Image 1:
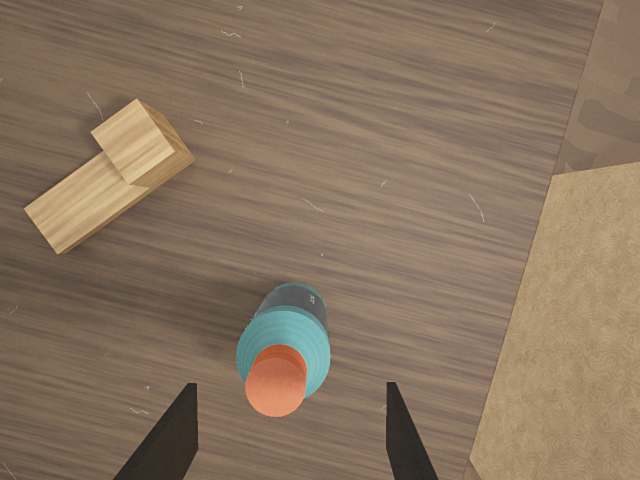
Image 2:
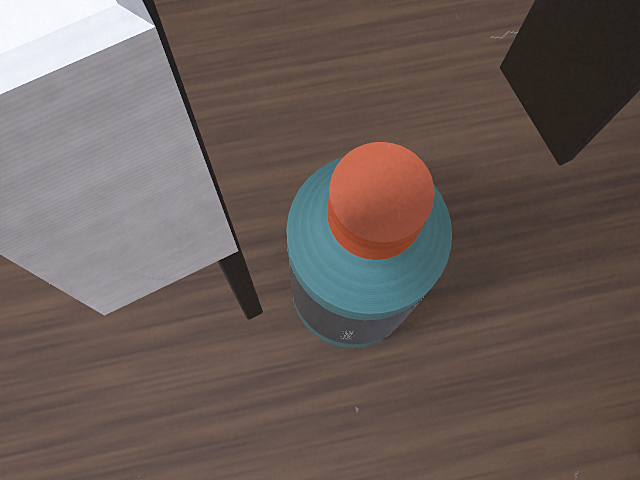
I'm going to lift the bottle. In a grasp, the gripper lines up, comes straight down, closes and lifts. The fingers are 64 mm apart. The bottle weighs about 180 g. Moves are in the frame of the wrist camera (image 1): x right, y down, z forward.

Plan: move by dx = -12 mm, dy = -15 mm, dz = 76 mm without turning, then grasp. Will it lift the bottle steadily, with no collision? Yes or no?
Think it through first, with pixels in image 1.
Open fingertips: (216, 327) and (341, 327)
Their height above the table: 118 mm
Way in: clear.
The fingers overlap it by 23 mm from their tips.
They meet a corner or a slope.
That's too steep for friction to hold.
Answer: No

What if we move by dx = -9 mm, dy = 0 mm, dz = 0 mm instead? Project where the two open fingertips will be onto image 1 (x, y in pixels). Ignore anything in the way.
(169, 416) and (358, 415)

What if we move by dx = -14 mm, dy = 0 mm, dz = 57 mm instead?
(200, 368) and (337, 367)

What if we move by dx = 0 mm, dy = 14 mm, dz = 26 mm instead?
(215, 424) and (376, 424)

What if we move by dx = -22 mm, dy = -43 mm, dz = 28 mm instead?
(162, 283) and (321, 282)
